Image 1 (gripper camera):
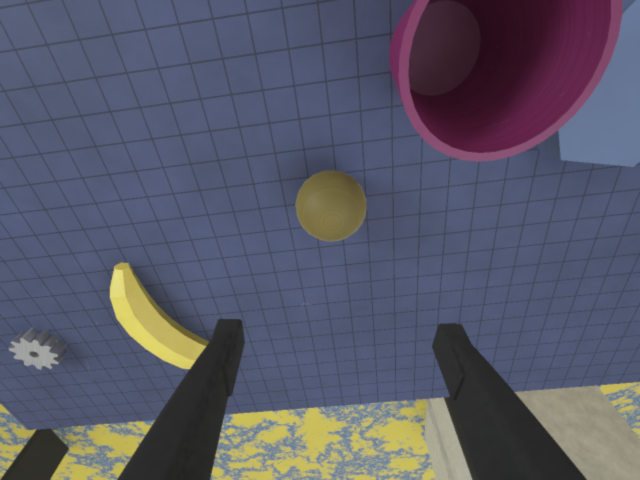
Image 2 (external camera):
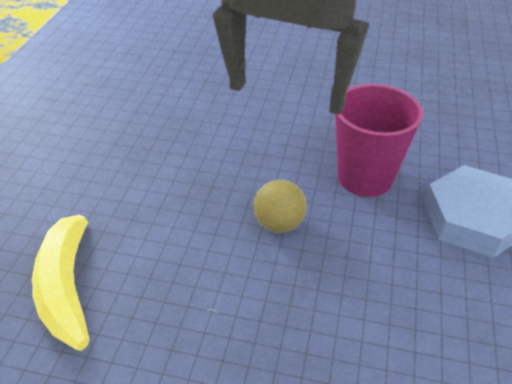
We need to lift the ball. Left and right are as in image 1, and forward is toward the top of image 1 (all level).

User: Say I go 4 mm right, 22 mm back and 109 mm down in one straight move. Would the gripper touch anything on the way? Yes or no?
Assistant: No
